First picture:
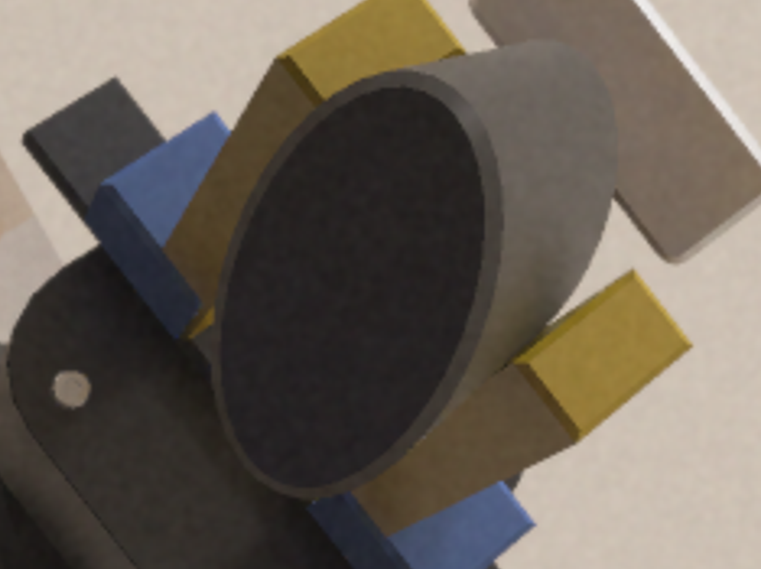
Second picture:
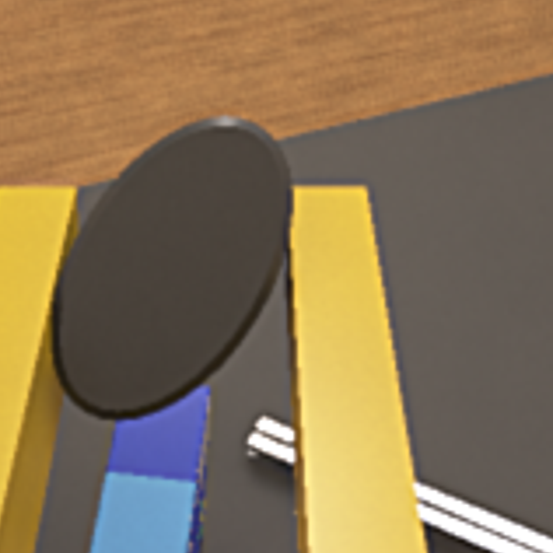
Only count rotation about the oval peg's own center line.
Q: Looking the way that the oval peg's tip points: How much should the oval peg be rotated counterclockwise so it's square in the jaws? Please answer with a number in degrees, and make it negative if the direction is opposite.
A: 31.0
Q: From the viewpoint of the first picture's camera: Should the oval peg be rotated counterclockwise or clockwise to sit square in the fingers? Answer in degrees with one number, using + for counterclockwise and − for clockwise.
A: -31.0
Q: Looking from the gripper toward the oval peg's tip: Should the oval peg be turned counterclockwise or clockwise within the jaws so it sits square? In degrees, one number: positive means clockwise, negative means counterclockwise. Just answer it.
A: -31.0
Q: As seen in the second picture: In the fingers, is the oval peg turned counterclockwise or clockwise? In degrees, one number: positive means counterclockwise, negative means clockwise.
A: -31.0
